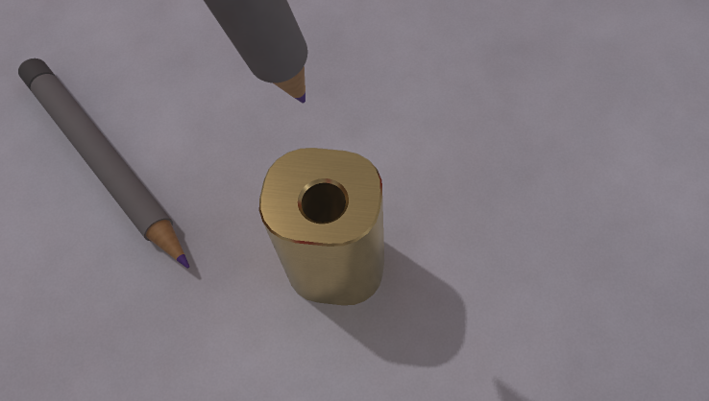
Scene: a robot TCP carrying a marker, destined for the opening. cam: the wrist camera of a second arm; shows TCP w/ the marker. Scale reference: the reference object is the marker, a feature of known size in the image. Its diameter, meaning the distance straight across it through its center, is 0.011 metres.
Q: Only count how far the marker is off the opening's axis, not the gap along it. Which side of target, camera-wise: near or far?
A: Far.

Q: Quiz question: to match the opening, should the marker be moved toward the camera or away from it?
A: Toward it

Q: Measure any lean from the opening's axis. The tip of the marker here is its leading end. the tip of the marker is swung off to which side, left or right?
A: right

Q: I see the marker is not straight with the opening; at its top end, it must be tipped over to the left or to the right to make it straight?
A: It must be tipped to the right.

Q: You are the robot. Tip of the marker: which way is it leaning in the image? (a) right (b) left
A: a

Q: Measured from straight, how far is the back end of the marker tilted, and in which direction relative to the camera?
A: 10°, toward the camera

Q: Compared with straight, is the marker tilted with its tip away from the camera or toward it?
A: It's tilted with its tip away from the camera.

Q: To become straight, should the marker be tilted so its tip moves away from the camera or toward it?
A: It should be tilted so its tip moves toward the camera.
